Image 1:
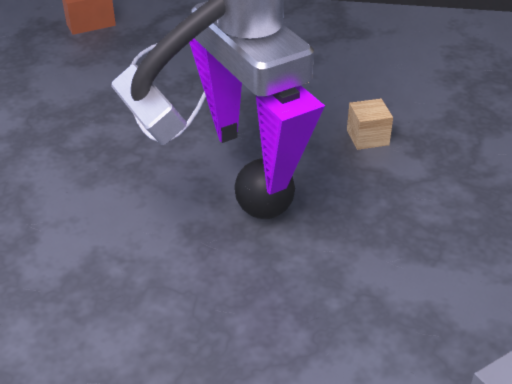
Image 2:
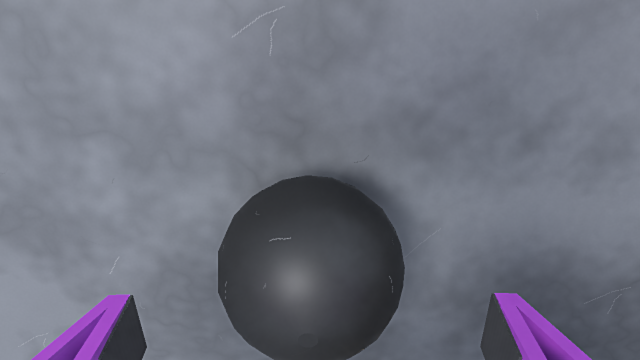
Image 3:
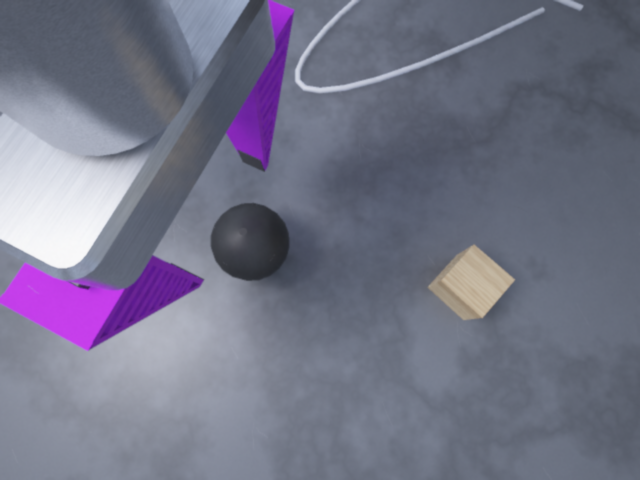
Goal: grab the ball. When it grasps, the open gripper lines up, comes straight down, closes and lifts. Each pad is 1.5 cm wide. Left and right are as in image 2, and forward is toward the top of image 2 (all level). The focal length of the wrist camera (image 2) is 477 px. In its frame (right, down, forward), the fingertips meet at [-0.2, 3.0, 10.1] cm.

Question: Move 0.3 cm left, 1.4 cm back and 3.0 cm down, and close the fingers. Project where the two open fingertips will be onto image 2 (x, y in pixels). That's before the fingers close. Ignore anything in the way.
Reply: [175, 277] and [435, 276]

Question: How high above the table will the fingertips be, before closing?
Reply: 2.8 cm

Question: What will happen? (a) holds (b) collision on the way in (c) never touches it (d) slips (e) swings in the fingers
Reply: a

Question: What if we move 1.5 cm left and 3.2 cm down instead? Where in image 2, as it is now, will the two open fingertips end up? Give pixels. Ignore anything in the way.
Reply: [126, 232] and [395, 230]

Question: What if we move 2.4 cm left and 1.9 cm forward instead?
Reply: [0, 251] and [377, 249]

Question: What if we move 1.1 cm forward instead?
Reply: [130, 280] and [495, 278]
